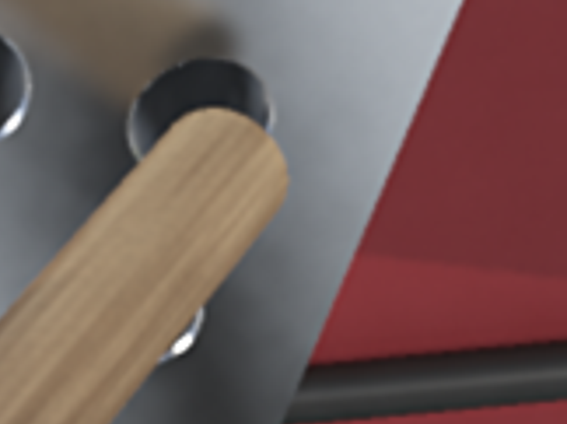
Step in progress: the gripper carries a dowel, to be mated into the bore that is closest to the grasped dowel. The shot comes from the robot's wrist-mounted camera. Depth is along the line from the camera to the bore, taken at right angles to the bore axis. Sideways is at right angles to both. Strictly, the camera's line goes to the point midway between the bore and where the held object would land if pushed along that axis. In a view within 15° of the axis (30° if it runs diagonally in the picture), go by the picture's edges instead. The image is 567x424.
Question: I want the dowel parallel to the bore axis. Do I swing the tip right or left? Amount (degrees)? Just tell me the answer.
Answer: 31 deg left
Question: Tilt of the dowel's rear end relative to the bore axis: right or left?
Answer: left
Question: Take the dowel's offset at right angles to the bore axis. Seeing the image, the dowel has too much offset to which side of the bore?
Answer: The right
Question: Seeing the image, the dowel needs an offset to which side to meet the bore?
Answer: The left
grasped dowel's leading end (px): (224, 170)
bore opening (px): (201, 121)
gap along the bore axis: 6.3 mm
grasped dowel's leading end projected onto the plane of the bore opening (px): (210, 120)
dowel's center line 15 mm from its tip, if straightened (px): (261, 303)
